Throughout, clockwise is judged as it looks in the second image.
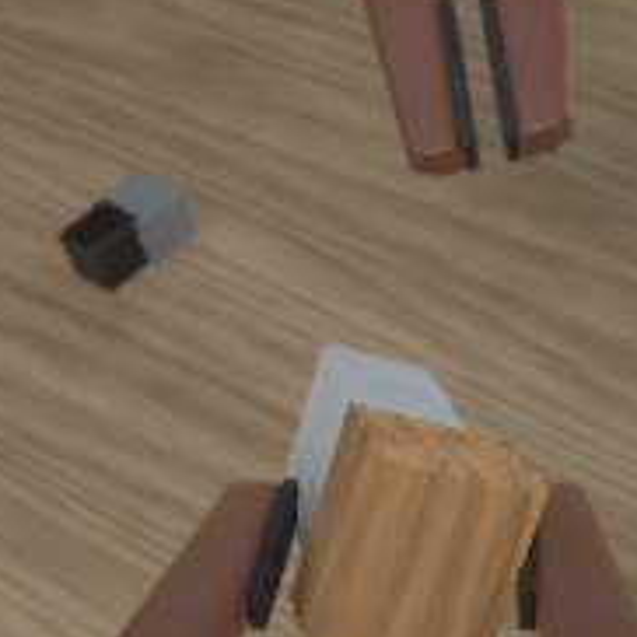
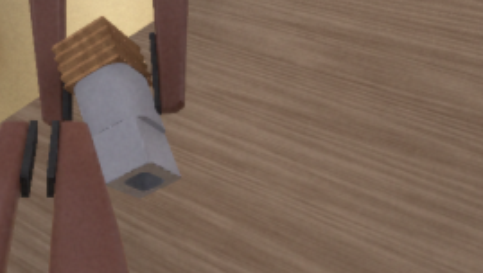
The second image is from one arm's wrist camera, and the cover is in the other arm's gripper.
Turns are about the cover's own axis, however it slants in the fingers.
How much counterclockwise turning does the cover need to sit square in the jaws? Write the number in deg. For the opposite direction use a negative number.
-19
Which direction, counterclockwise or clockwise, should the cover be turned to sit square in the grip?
clockwise
